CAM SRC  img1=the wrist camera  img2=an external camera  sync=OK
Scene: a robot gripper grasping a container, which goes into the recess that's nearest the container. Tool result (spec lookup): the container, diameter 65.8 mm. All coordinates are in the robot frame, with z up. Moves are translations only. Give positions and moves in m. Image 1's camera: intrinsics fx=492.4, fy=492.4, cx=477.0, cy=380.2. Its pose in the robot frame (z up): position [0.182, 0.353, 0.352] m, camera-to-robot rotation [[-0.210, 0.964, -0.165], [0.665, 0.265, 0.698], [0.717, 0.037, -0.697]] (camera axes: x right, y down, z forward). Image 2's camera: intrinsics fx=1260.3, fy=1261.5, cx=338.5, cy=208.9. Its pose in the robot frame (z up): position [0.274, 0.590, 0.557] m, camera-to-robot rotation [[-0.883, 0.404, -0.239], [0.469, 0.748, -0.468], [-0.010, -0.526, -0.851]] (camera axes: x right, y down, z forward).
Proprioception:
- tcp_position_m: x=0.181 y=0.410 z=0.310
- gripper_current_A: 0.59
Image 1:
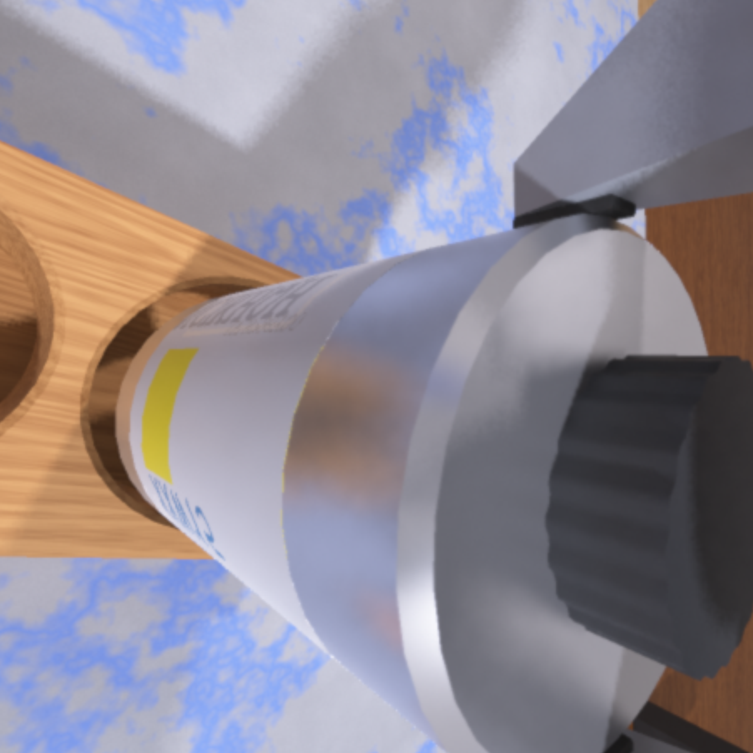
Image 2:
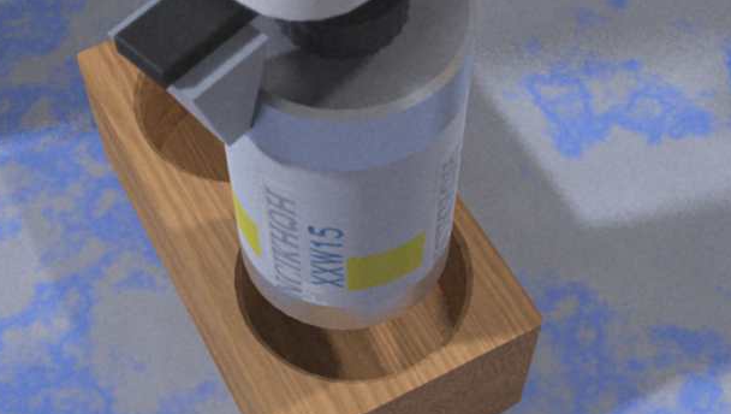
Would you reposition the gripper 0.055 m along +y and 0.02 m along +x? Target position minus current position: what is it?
x=0.020 y=0.055 z=0.000
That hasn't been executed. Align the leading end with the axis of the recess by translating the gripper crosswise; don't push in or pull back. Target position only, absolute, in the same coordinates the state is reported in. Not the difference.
x=0.179 y=0.412 z=0.310
